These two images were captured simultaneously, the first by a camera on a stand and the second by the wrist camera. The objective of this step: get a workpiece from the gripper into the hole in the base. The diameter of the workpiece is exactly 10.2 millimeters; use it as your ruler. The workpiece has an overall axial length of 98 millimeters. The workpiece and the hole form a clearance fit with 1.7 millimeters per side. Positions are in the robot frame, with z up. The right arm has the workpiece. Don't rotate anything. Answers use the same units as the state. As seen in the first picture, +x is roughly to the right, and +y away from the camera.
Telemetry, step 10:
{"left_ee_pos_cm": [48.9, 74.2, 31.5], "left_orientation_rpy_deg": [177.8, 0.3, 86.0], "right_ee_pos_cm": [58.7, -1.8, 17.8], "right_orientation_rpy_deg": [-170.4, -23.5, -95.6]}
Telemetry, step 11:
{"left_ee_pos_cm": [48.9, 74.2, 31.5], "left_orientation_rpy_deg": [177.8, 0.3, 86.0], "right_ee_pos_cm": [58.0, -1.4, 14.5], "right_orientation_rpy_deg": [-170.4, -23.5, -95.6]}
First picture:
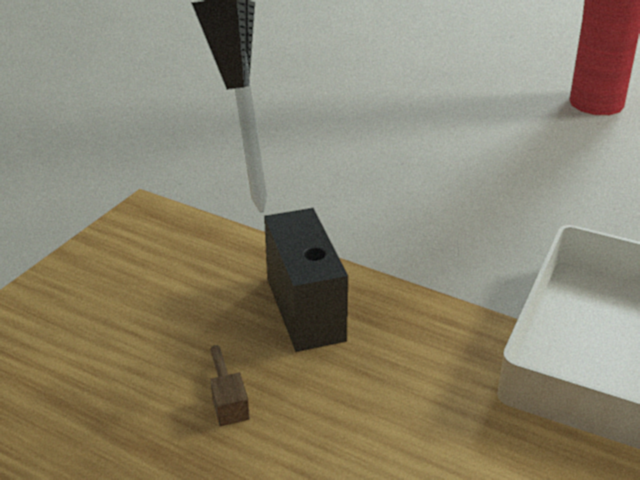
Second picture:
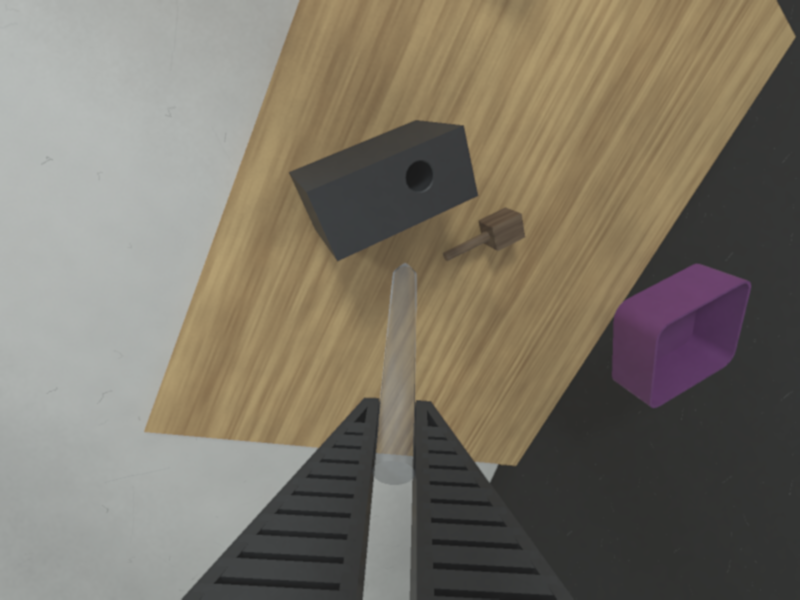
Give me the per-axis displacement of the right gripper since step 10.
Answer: [-0.7, 0.4, -3.3]
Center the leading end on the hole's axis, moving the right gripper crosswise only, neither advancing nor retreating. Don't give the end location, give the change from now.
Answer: [3.3, -1.7, 0.0]
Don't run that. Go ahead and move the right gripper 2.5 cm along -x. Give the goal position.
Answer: [55.5, -1.4, 14.5]
